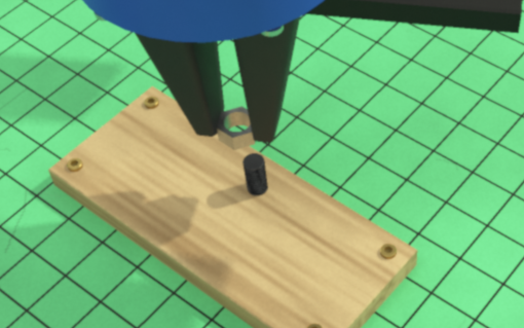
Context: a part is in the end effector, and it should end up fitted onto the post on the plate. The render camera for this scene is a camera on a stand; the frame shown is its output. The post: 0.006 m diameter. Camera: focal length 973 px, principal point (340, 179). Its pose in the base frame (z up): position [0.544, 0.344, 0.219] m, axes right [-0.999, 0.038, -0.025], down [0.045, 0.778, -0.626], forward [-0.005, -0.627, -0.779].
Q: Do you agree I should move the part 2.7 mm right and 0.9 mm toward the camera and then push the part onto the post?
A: Yes. It's already straight, so go ahead.
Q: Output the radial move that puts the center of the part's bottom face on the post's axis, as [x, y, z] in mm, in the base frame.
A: [-2.8, 0.6, 0.0]
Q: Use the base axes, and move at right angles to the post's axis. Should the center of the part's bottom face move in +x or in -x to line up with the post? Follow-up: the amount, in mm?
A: -x, 2.8 mm
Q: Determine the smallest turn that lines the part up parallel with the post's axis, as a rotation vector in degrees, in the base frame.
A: [0, 0, 0]
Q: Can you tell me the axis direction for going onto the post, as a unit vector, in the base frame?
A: [0.00, 0.00, -1.00]
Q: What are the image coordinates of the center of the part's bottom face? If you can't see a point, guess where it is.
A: (239, 135)
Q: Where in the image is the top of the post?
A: (253, 160)
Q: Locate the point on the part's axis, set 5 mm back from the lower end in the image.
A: (237, 122)
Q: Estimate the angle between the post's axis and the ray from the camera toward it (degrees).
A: 40°
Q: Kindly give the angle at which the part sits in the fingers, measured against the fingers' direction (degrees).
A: 0°
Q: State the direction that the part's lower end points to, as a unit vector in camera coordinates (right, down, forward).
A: [0.02, 0.63, 0.78]
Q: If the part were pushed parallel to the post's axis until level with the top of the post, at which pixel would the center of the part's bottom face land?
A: (243, 159)
